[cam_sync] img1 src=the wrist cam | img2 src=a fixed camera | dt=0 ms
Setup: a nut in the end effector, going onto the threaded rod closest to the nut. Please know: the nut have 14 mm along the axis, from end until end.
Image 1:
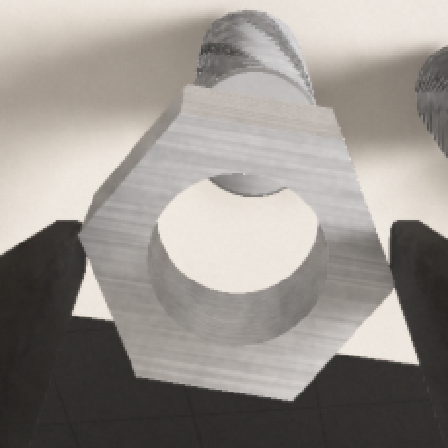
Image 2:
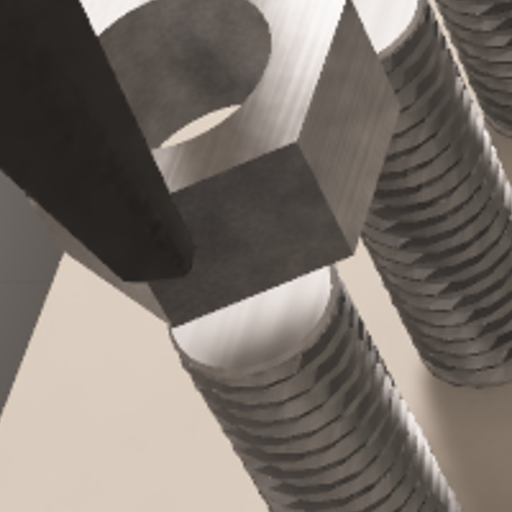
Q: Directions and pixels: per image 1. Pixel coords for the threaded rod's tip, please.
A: [254, 133]

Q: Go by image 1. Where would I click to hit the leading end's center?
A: [237, 216]

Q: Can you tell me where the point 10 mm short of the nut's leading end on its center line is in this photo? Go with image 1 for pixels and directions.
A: [237, 248]

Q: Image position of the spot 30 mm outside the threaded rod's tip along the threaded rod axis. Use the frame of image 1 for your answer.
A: [258, 210]

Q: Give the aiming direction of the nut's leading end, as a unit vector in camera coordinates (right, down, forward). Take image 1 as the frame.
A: [0.00, -0.22, 0.98]

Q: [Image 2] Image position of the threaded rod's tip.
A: [249, 299]

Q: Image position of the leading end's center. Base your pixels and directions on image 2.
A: [229, 181]

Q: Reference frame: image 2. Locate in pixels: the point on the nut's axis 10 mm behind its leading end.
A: [185, 98]

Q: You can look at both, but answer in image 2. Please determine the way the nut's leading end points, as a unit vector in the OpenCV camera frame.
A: [0.41, 0.68, 0.61]

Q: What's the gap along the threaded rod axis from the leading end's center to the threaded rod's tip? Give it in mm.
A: 17.1 mm

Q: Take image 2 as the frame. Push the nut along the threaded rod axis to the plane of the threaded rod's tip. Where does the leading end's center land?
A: [298, 311]

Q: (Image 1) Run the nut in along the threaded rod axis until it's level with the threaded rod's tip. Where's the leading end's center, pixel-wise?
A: [237, 172]

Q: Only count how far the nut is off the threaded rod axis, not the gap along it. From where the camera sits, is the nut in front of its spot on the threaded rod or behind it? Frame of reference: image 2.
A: in front

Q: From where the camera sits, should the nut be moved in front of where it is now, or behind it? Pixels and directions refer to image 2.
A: behind

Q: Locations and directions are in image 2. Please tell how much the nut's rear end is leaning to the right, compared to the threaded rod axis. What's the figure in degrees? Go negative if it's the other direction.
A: 0
